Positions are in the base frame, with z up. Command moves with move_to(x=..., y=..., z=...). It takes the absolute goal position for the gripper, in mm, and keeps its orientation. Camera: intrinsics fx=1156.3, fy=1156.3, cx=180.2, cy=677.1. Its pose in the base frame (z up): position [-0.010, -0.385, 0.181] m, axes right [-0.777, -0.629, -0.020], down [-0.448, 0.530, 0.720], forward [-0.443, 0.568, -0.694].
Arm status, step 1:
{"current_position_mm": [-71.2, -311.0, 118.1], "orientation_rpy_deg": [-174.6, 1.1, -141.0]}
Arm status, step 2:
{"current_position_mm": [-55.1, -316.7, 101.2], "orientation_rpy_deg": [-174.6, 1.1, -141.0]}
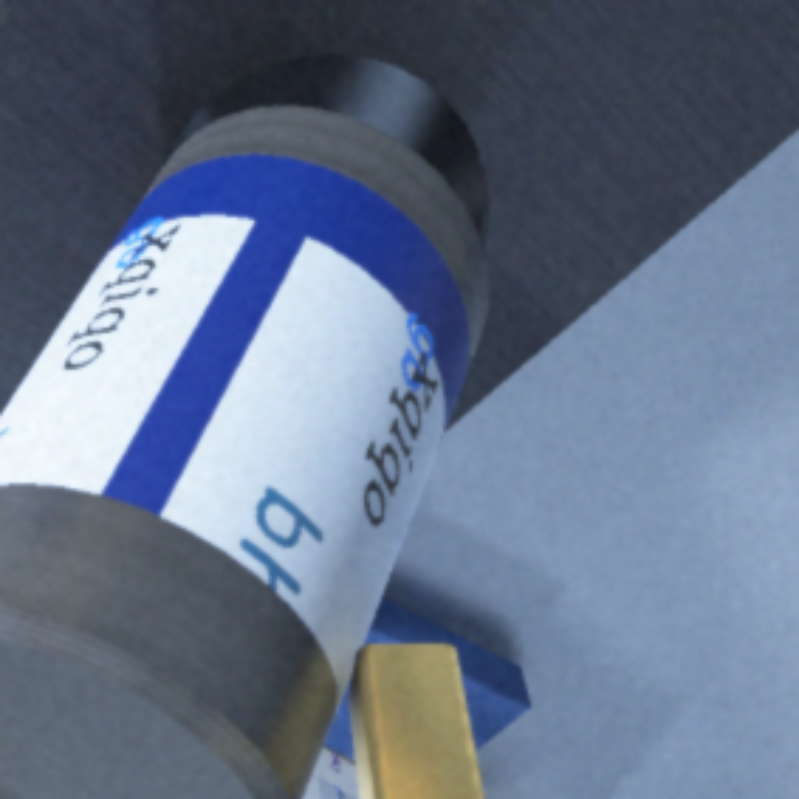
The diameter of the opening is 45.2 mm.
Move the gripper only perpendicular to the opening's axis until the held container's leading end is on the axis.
move_to(x=-57.1, y=-315.8, z=101.2)
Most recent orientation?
[-174.6, 1.1, -141.0]
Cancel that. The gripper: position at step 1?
[-71.2, -311.0, 118.1]
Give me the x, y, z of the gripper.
[-55.1, -316.7, 101.2]
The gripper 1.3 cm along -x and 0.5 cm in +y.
move_to(x=-68.1, y=-311.7, z=101.2)
